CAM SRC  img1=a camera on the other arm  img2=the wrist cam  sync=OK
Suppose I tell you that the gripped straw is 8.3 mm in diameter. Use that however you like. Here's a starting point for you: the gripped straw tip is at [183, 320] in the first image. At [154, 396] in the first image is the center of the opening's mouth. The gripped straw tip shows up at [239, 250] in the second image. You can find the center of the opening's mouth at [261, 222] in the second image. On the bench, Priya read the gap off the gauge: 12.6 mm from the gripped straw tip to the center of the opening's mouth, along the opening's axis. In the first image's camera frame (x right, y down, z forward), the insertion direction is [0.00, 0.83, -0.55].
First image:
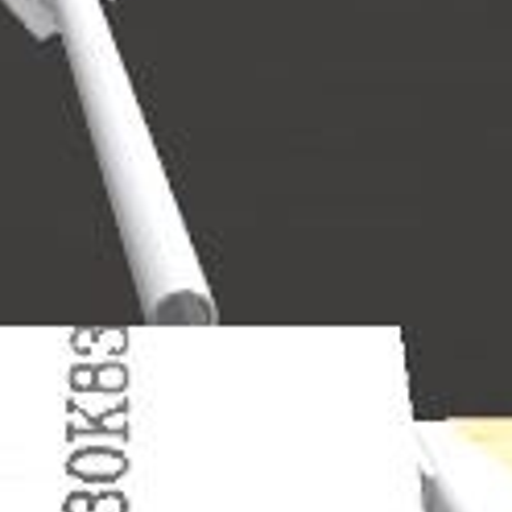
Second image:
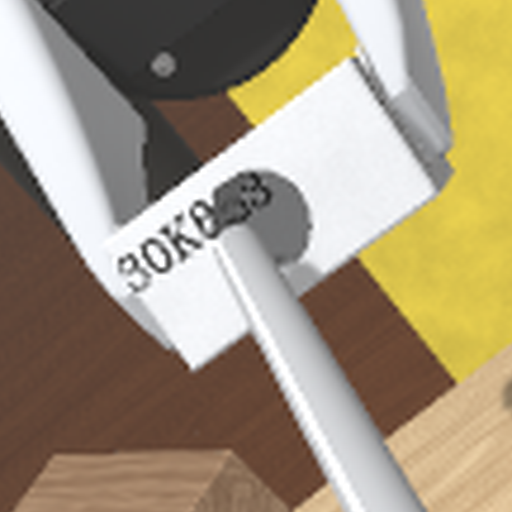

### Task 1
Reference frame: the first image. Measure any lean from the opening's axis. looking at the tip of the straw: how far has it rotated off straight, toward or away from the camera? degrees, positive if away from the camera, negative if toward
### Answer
-19°
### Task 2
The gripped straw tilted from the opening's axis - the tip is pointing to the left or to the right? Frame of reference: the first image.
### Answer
Right
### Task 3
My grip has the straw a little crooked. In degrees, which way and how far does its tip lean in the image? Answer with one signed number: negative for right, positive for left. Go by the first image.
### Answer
-9°
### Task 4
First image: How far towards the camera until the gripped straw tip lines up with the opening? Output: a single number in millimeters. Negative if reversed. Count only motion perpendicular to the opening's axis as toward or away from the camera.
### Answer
1.8
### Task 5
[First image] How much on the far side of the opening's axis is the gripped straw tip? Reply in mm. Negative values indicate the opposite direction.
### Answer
1.8
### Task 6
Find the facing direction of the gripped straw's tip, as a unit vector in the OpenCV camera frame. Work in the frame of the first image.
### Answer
[0.14, 0.60, -0.79]
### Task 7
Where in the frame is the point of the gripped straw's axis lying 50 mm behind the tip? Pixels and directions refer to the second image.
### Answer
[297, 354]
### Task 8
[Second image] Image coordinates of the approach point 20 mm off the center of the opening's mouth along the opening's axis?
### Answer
[242, 233]
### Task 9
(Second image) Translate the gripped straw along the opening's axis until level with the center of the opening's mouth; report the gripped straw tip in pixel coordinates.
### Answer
[251, 243]
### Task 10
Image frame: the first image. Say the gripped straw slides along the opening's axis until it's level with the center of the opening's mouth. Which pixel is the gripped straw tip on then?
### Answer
[184, 405]
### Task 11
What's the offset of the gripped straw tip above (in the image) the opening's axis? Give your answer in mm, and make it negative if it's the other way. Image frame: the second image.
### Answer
-3.3
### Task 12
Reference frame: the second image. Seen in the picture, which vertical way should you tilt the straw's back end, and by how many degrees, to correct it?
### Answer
Up, 11°
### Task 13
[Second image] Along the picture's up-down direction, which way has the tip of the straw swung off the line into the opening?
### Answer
Upward
